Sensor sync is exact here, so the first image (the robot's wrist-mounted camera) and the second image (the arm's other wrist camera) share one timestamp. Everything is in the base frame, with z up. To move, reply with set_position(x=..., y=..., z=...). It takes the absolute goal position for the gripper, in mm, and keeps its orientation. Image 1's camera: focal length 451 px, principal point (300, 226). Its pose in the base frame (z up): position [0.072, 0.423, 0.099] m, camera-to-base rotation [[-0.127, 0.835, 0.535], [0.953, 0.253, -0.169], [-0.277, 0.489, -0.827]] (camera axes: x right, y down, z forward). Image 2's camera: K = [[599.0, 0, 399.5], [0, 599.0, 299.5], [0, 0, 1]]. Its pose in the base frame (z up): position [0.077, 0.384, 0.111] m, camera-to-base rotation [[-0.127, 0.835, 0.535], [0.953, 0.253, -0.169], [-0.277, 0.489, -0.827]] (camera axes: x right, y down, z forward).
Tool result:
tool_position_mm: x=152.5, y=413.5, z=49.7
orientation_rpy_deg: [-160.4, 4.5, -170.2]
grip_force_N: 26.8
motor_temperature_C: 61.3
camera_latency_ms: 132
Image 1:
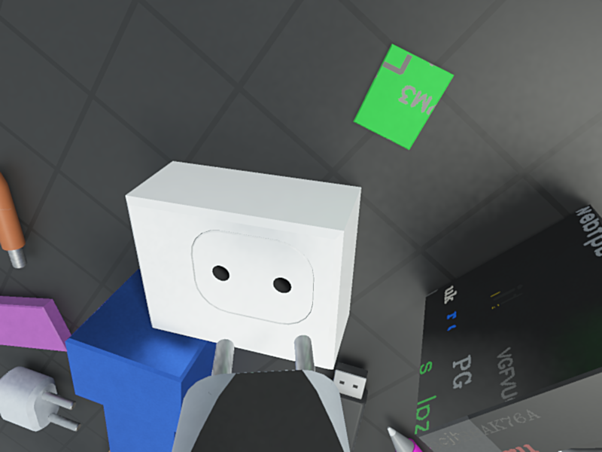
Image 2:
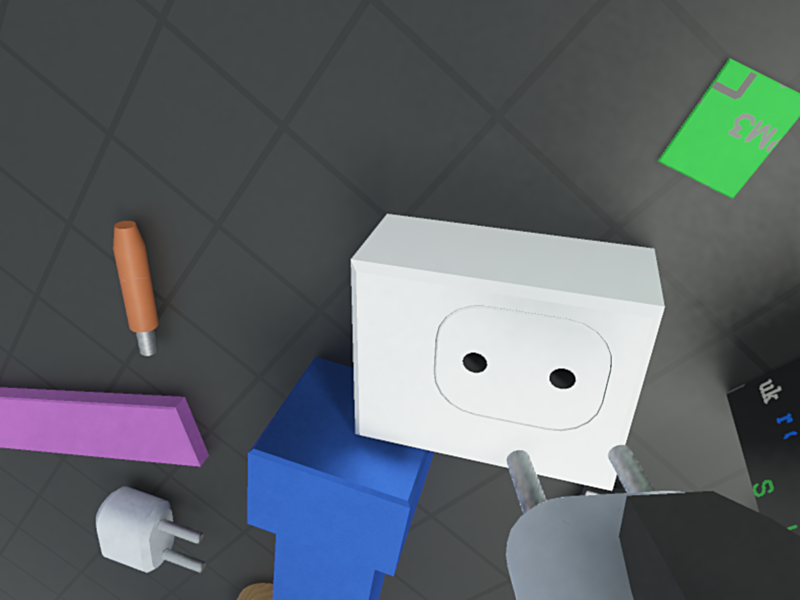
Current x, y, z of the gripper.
x=152.5, y=413.5, z=49.7
